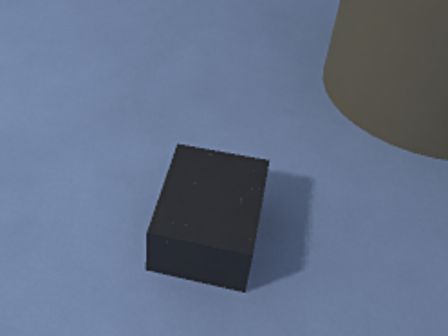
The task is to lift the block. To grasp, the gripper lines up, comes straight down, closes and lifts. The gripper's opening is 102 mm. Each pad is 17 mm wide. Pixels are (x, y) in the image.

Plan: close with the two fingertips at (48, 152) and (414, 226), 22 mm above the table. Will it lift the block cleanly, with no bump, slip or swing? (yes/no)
no
